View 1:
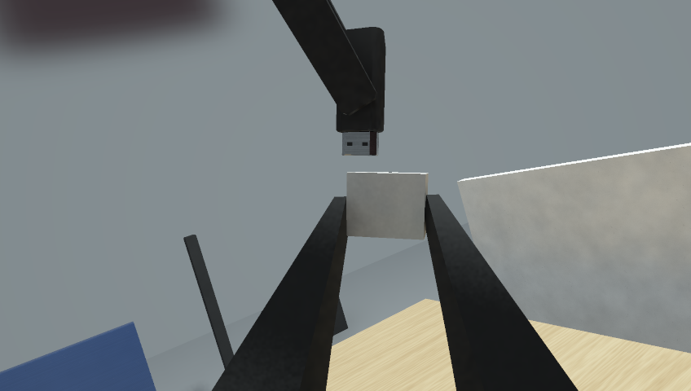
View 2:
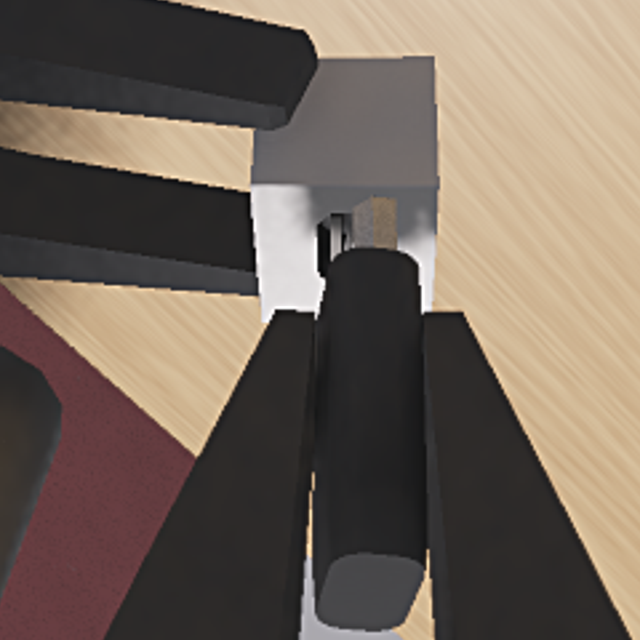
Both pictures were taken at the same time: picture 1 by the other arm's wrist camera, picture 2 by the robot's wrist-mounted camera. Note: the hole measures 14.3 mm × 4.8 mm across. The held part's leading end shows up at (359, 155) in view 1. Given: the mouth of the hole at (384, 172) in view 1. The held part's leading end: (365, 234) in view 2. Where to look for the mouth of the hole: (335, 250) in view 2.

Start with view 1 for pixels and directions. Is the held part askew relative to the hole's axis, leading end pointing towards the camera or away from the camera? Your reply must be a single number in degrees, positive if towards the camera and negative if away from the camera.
1
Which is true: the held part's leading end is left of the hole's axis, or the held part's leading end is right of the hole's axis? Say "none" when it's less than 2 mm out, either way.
left
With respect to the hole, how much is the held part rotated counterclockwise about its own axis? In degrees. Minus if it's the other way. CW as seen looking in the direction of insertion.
-10
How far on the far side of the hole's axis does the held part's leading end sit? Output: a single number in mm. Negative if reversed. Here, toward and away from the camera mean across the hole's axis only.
5
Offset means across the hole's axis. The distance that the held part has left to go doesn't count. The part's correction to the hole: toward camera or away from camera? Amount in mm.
Toward camera, 5 mm.
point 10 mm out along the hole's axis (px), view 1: (385, 145)
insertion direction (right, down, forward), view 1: [-0.02, 1.00, 0.06]
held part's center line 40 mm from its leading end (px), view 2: (368, 535)
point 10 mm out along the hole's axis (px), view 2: (334, 313)
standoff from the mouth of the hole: 6 mm
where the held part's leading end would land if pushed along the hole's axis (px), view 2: (366, 195)
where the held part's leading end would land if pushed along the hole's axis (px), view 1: (358, 171)
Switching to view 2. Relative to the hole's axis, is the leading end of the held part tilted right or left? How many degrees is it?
left, 1°
